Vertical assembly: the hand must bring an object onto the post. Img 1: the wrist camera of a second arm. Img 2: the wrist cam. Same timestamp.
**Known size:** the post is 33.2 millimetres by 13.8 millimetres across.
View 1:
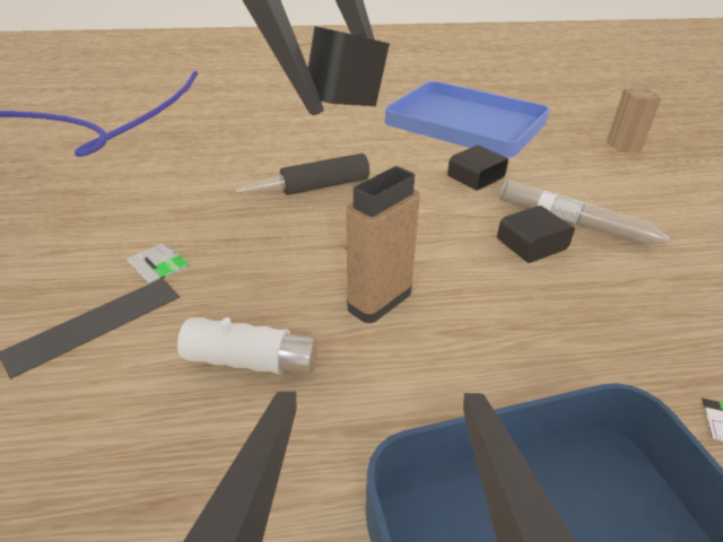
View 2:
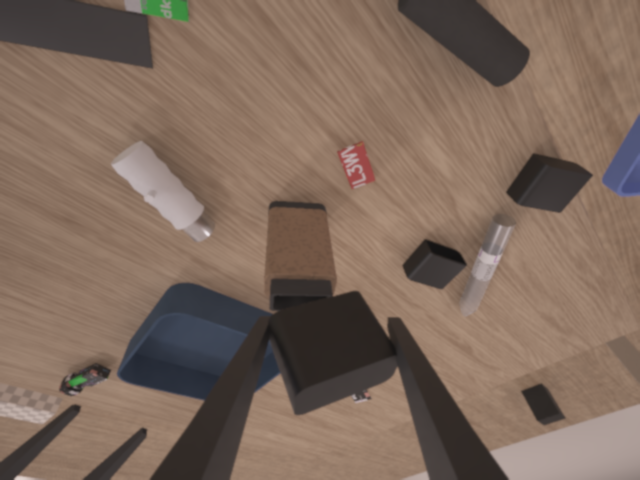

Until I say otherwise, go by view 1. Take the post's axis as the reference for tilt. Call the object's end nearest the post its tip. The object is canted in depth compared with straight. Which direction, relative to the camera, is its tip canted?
Toward the camera
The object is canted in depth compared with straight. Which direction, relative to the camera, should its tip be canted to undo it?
Away from the camera
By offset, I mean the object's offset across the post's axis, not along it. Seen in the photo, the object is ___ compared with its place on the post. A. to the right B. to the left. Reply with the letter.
B
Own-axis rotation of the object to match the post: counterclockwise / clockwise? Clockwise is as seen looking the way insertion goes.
Clockwise
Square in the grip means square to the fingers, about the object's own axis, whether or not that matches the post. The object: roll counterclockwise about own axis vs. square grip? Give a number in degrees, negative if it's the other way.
-7
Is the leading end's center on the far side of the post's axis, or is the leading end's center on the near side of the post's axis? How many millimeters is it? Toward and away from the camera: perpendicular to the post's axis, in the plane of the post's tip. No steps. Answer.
23 mm to the far side
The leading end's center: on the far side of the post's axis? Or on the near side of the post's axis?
Far side
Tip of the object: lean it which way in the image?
Right
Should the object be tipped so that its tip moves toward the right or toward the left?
Its tip should move toward the right.
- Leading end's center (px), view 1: [341, 100]
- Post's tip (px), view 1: [384, 181]
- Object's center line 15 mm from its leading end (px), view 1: [347, 68]
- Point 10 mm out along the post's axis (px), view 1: [385, 162]
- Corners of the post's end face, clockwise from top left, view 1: [351, 188], [396, 165], [416, 174], [372, 198]
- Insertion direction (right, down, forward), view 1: [-0.01, 0.77, 0.63]
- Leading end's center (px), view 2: [315, 315]
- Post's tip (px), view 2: [301, 303]
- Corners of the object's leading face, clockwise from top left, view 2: [267, 313], [362, 287], [354, 317], [268, 343]
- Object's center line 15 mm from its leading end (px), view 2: [330, 347]
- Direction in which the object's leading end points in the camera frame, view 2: [-0.38, -0.62, 0.68]
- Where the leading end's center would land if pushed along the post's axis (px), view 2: [310, 260]
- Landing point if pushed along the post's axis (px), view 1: [342, 159]
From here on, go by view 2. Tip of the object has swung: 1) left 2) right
1
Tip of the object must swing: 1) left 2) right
2
